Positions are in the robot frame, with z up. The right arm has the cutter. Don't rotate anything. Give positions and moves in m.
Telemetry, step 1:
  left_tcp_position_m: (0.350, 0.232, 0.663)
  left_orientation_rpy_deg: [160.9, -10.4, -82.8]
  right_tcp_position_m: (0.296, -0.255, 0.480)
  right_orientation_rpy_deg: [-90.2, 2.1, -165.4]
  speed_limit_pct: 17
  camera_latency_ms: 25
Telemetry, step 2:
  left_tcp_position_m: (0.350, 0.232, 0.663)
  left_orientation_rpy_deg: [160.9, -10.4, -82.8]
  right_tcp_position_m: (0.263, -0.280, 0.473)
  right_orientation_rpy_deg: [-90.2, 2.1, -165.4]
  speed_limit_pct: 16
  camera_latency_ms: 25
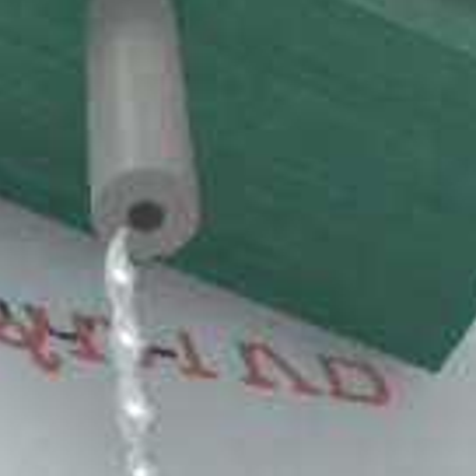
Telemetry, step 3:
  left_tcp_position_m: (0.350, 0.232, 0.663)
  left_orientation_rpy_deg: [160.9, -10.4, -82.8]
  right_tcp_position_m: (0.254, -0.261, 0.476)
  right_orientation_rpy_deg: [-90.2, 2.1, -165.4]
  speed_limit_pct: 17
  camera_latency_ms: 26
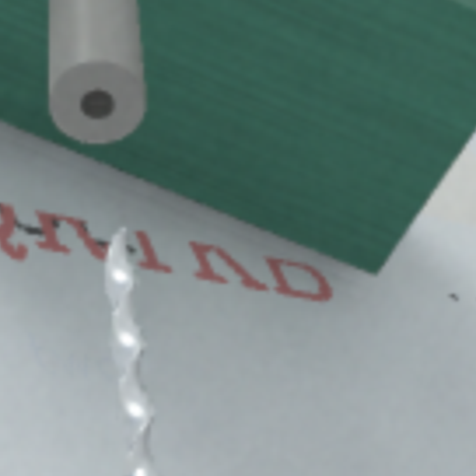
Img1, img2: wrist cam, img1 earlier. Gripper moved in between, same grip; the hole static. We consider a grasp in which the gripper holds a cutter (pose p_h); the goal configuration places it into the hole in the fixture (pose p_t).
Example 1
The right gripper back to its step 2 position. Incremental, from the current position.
(0.009, -0.019, -0.003)
